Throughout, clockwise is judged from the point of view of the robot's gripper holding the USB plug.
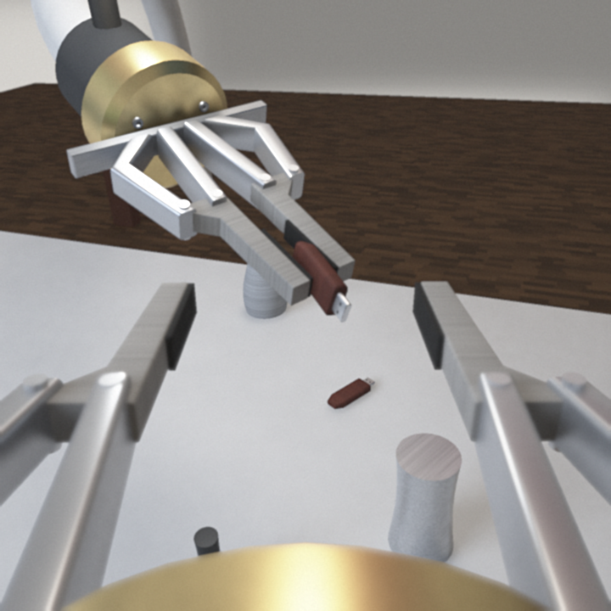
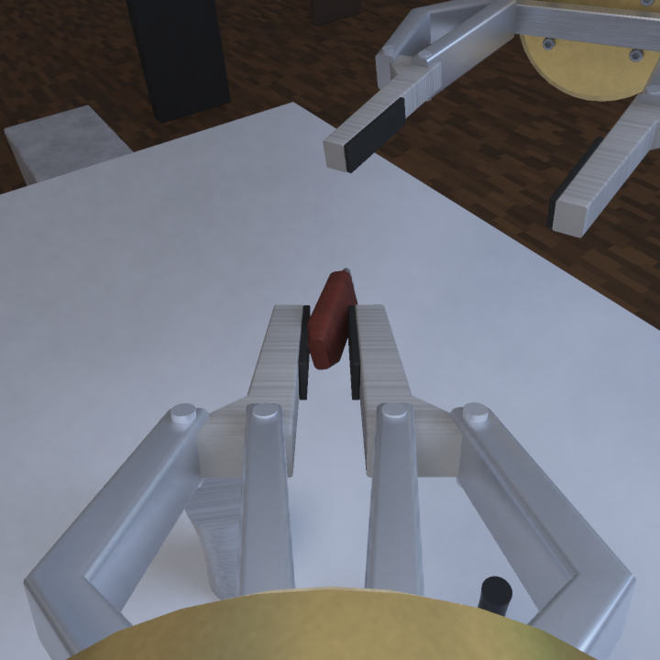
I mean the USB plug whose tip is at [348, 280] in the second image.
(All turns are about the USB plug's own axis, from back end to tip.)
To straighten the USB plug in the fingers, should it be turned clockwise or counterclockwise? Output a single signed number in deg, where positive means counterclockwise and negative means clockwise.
-14.3
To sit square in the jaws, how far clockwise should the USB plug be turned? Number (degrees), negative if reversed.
14.3
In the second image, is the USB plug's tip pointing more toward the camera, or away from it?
away
